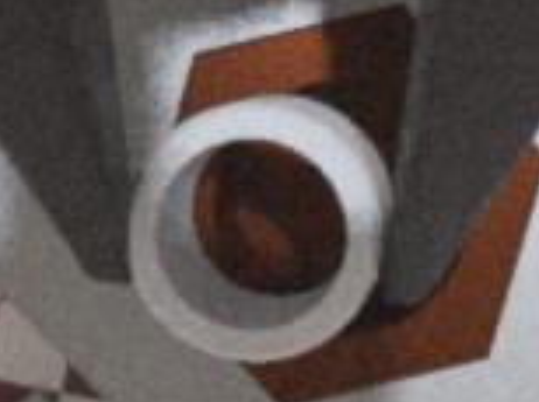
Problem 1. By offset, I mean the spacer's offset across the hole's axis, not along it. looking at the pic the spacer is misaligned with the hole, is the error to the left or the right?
to the left

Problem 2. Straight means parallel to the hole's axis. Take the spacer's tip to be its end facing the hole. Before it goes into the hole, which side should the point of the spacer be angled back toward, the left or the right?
It should be angled back toward the left.
